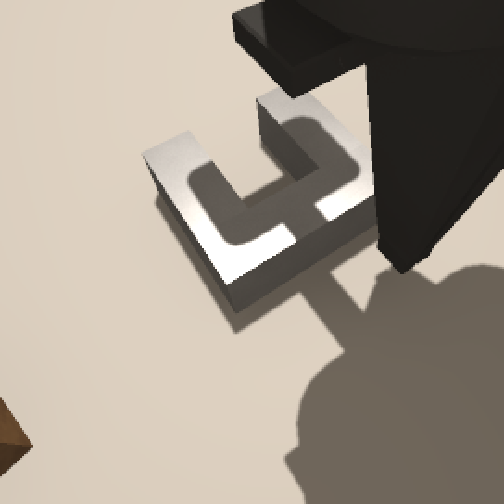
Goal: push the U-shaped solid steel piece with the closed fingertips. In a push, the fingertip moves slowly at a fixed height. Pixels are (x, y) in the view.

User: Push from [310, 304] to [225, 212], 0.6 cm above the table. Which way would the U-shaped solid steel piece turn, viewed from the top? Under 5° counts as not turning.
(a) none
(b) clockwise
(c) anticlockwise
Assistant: b
